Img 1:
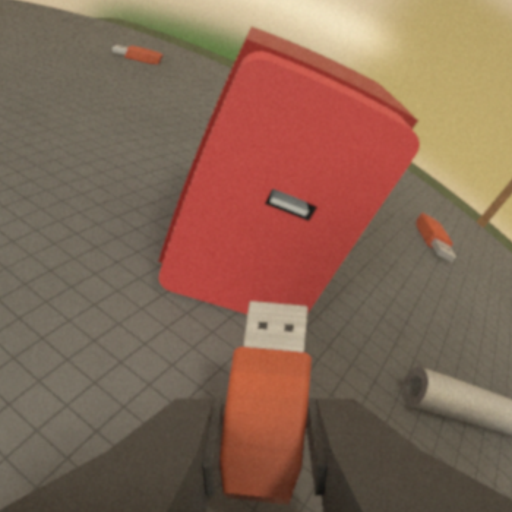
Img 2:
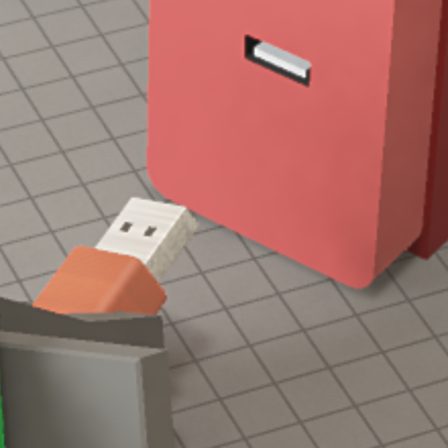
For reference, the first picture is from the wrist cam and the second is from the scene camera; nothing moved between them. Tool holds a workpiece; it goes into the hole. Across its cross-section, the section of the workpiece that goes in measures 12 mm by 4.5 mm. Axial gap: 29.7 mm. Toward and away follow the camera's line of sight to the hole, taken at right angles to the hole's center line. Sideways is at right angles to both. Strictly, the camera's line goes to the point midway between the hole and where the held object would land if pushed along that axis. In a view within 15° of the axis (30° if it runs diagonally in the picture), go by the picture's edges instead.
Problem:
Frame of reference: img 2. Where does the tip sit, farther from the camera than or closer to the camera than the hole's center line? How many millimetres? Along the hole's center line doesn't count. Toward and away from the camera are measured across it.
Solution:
Farther, 8.1 mm
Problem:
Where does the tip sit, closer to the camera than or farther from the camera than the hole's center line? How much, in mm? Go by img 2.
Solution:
Farther, 8.1 mm
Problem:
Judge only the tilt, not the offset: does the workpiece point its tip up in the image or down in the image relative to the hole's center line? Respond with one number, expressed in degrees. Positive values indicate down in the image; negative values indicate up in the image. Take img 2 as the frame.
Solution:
-12
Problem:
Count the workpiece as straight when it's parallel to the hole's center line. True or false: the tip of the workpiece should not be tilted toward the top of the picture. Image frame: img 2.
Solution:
True
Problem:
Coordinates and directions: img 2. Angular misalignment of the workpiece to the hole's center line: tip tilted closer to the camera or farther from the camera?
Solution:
Closer
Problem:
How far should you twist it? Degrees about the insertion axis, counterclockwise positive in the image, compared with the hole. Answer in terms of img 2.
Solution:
-23
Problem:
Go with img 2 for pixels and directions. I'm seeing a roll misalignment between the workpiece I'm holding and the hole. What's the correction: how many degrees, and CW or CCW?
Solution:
23° CW
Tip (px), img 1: (278, 308)
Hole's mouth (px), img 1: (291, 205)
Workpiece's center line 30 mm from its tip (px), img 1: (262, 446)
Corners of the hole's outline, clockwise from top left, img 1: (272, 188), (318, 206), (309, 221), (263, 204)
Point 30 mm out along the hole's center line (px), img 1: (297, 272)
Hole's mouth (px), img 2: (277, 60)
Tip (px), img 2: (166, 210)
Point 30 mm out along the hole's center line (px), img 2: (162, 157)
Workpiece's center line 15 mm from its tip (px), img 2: (111, 285)
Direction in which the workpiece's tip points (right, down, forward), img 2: [0.54, -0.73, 0.42]
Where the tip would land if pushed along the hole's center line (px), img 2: (277, 114)
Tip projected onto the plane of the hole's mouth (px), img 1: (275, 237)
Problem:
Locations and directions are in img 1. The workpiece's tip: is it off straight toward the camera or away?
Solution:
Toward, by 18°.
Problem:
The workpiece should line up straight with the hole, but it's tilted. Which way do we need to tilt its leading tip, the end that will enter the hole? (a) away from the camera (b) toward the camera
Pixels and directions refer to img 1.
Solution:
a
